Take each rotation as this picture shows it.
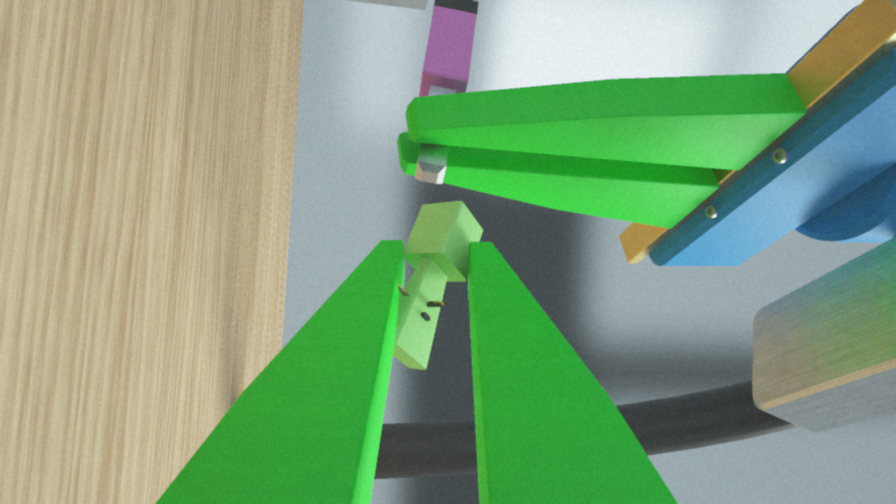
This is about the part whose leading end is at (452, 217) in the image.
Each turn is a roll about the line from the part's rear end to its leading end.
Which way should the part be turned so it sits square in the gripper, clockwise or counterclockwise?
clockwise
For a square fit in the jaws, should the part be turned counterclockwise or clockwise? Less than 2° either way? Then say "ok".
clockwise
